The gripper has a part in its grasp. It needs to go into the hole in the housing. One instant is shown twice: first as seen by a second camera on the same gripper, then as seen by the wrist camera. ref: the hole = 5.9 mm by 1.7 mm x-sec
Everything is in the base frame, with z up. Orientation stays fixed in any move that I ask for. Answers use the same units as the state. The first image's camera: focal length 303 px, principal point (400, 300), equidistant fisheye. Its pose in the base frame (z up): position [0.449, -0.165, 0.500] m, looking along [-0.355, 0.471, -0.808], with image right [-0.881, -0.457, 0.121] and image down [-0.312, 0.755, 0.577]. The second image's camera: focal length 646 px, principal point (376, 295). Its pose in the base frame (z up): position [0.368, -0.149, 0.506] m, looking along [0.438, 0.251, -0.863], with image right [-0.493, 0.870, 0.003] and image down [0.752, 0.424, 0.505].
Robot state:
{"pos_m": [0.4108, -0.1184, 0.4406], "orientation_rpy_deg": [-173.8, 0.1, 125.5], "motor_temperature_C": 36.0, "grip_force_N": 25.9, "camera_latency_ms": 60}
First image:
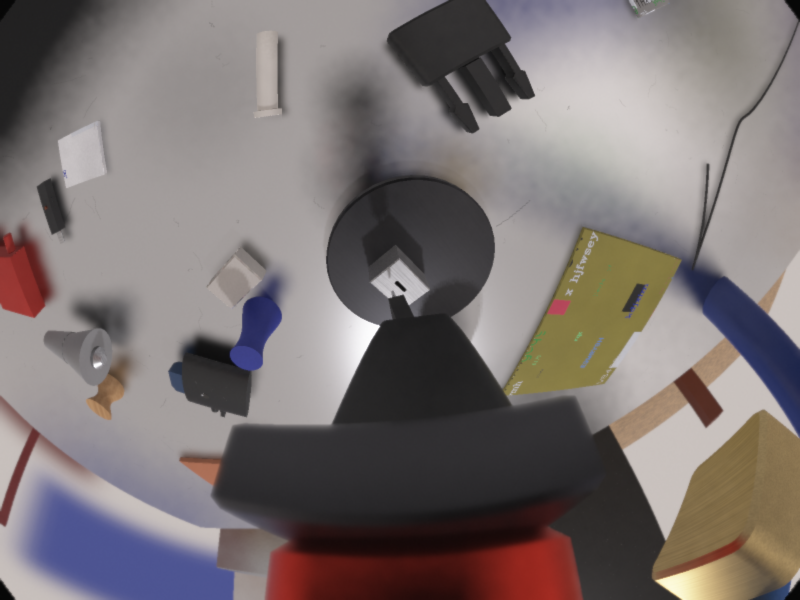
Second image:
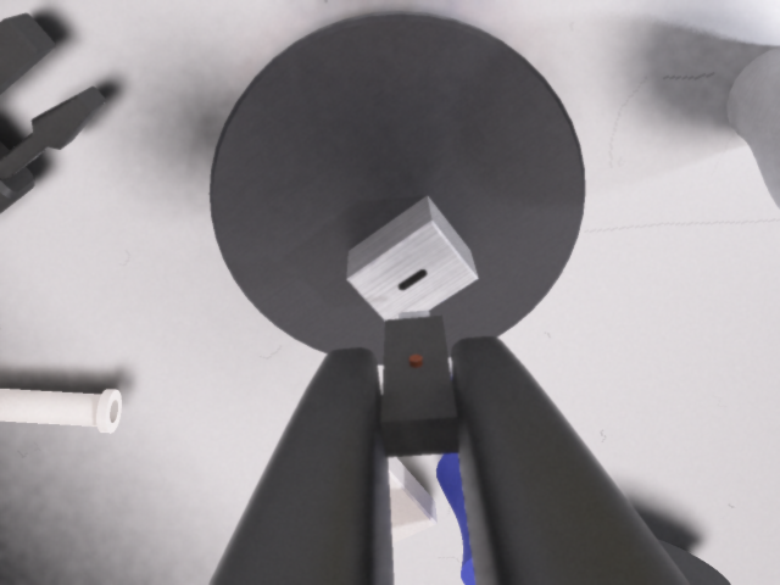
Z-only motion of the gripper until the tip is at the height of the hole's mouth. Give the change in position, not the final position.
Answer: [0.0000, 0.0000, -0.0057]
